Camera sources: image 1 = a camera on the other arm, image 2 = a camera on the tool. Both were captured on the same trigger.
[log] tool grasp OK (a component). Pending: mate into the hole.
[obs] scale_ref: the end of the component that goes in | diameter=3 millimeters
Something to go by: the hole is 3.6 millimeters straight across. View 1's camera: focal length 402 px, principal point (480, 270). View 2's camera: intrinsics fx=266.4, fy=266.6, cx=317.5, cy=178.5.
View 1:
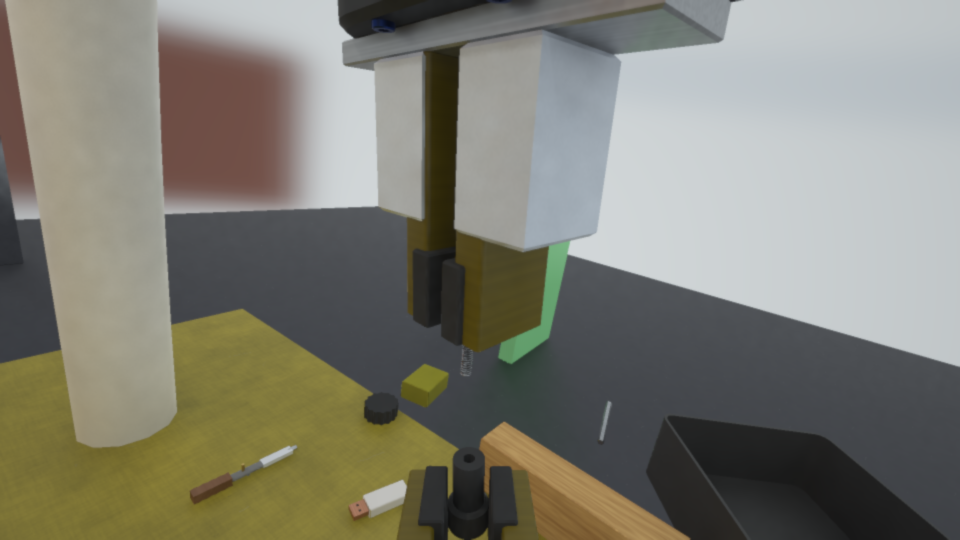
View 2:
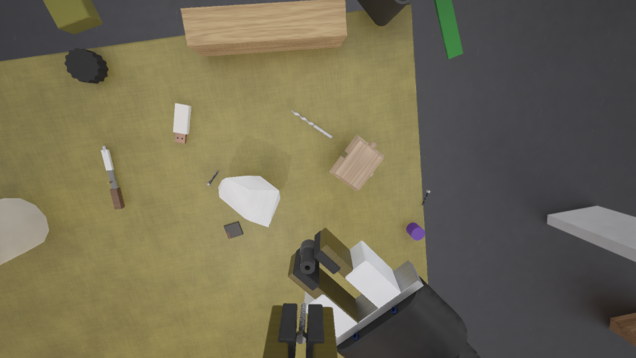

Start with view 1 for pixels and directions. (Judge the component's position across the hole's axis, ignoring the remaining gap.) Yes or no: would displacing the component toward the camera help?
No

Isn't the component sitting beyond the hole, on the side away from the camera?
No

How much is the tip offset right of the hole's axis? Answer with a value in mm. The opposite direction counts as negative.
-1

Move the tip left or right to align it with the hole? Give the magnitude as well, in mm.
right, 1 mm
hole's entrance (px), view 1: (468, 458)
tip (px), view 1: (465, 373)
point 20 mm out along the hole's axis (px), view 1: (469, 398)
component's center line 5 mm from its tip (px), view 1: (467, 356)
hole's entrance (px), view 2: (307, 267)
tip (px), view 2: (304, 304)
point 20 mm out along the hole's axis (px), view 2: (305, 290)
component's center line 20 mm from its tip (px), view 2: (301, 335)
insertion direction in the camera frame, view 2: [0.02, -0.31, 0.95]
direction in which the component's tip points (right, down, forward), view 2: [0.01, -0.22, 0.97]
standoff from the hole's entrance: 28 mm
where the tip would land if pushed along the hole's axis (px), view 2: (307, 270)
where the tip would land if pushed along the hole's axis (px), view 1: (464, 461)
